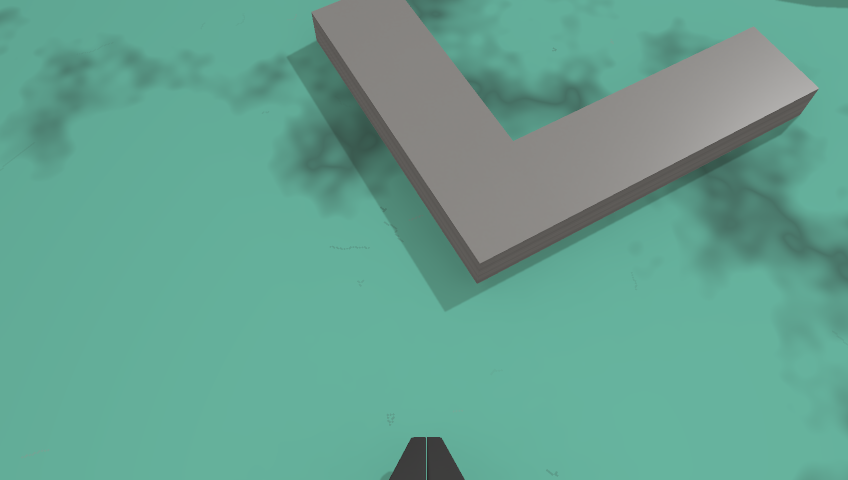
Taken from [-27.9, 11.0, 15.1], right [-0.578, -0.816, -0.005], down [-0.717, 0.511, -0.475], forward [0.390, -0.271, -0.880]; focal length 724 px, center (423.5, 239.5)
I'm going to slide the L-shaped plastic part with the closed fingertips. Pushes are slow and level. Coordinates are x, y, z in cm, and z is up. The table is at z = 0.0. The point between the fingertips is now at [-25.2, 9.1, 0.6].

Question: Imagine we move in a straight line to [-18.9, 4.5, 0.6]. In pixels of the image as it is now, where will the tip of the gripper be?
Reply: [429, 124]

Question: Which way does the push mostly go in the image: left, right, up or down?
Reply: up

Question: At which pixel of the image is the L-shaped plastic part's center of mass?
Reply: [537, 122]

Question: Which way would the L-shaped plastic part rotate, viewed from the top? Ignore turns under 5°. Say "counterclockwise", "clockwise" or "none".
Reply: clockwise

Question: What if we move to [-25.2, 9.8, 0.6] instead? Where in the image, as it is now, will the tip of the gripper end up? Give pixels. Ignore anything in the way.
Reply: [397, 464]

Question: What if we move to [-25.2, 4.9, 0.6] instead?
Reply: [588, 327]
